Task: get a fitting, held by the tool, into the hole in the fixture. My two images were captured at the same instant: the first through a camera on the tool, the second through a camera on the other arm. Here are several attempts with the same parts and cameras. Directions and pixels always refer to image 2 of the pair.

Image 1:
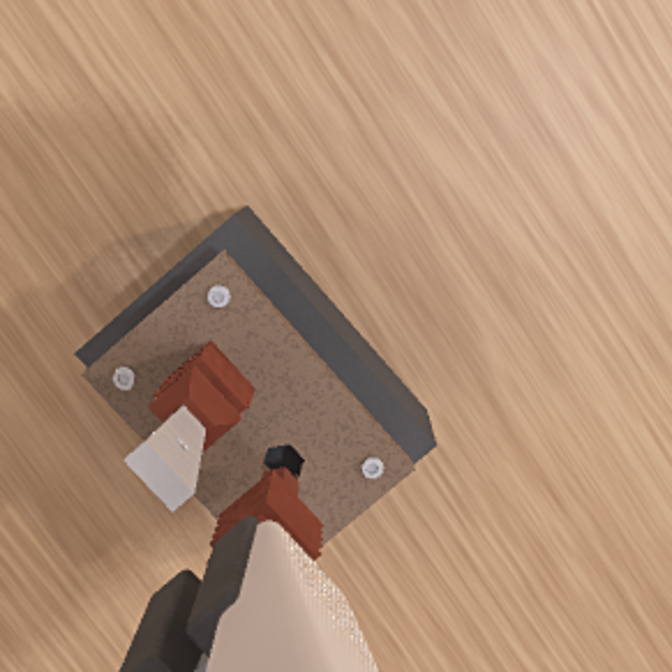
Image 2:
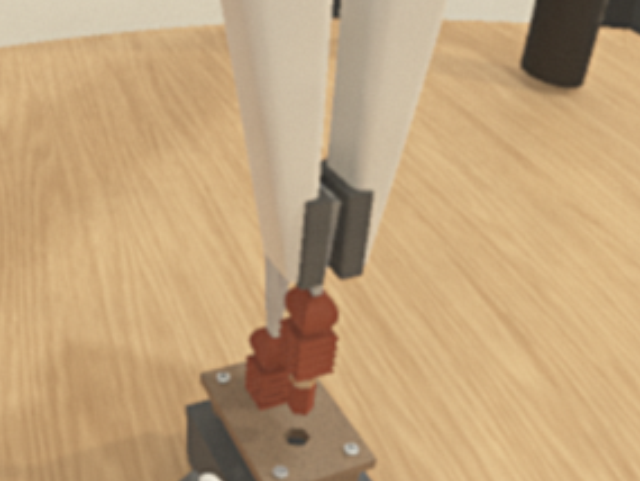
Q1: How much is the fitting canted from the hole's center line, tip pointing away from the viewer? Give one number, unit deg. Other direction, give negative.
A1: 0
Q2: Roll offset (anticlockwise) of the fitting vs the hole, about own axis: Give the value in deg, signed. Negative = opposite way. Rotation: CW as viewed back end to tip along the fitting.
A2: 0
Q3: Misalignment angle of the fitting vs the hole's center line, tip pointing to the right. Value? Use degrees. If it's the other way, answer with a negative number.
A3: 0
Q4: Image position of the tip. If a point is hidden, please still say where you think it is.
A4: (300, 407)

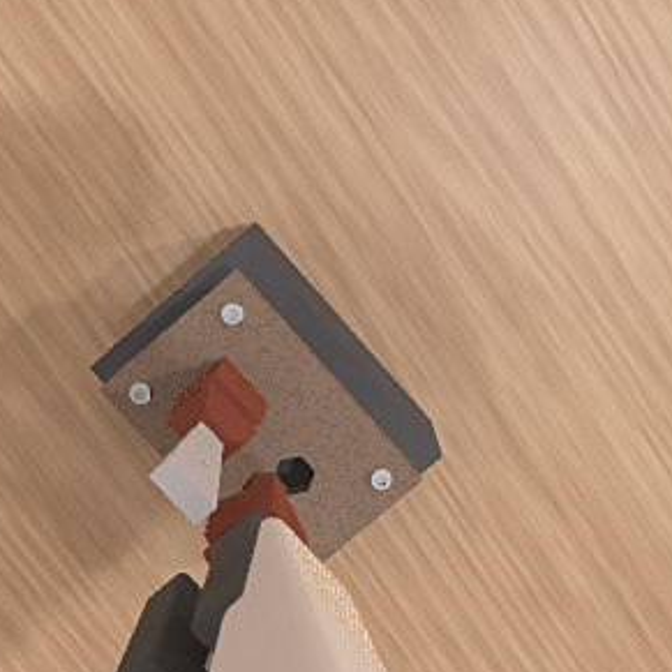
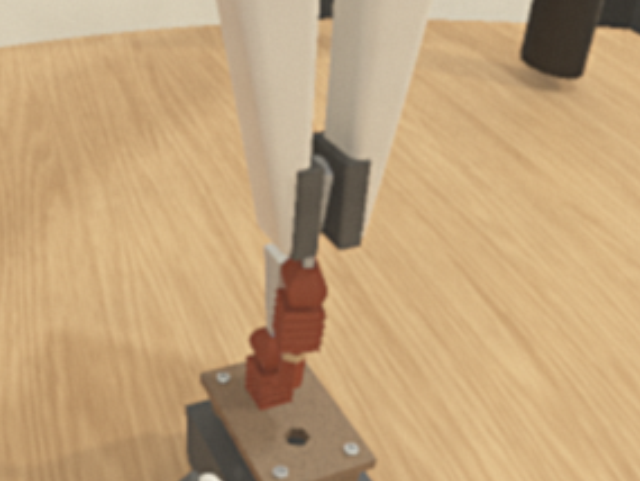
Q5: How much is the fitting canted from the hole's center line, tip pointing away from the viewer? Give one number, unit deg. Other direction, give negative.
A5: 0
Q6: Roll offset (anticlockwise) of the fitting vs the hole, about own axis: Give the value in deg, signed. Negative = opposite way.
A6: -15
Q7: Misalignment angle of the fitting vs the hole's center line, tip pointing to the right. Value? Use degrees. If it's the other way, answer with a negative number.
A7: -2
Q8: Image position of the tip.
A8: (289, 382)

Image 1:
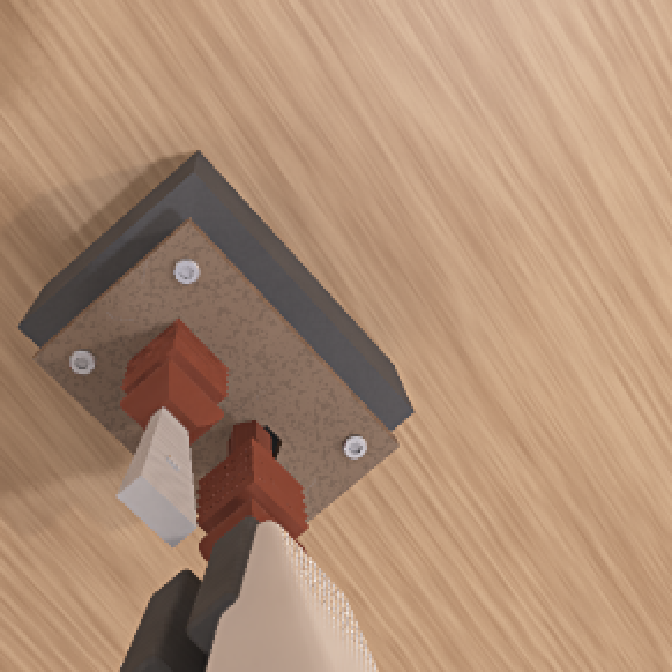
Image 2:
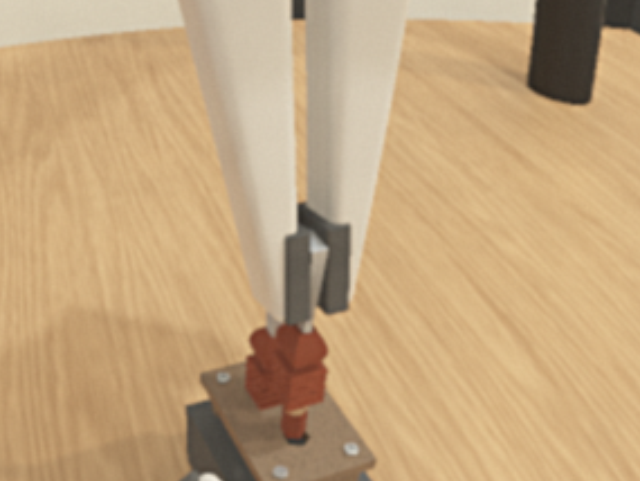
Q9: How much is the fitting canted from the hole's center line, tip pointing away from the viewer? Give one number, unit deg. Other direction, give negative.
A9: 3
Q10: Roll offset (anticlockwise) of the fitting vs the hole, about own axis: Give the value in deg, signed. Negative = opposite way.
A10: 0
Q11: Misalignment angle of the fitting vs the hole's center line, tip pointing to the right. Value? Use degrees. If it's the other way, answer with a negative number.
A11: 0
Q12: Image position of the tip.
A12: (292, 430)

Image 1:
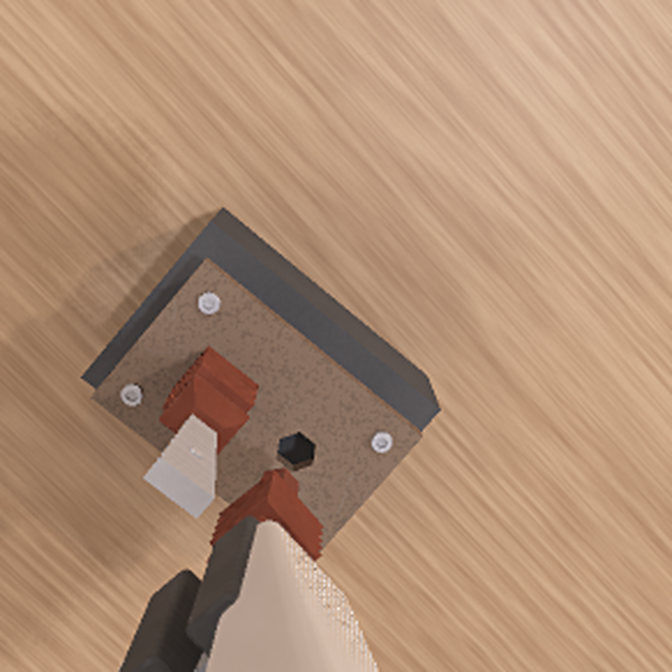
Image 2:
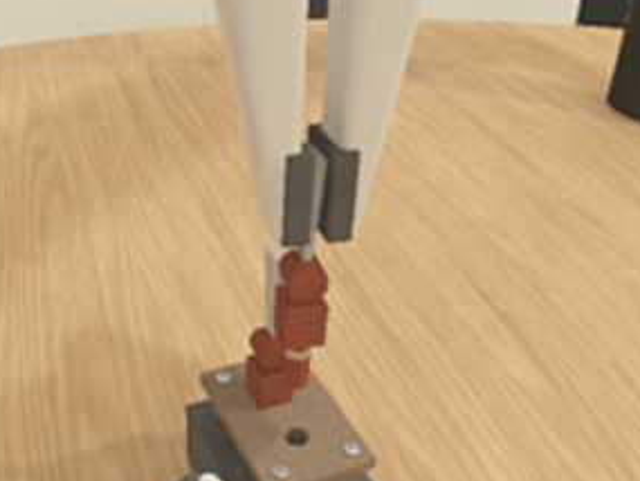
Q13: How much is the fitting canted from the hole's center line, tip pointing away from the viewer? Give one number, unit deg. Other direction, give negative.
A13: -2
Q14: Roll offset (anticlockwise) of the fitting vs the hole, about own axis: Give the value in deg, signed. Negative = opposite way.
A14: -10
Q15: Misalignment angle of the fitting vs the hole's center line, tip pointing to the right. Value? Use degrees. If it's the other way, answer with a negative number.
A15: 1
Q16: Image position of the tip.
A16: (295, 382)
